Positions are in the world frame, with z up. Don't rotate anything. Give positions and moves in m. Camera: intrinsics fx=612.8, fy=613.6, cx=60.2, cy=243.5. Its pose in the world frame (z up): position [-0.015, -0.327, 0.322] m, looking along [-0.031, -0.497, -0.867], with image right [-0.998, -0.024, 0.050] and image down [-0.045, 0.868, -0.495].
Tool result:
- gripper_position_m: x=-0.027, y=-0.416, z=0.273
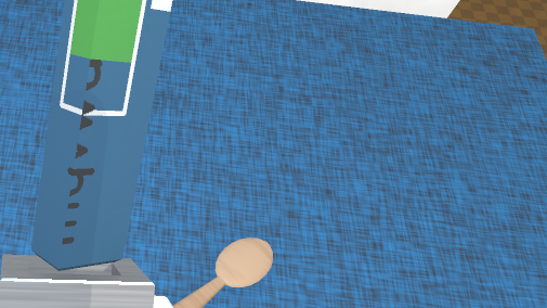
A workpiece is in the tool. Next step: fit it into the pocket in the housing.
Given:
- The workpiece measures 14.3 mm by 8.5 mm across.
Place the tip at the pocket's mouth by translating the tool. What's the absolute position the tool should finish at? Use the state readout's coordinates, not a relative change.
x=-0.027, y=-0.418, z=0.266

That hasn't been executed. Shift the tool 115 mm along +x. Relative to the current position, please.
x=0.115, y=0.000, z=0.000
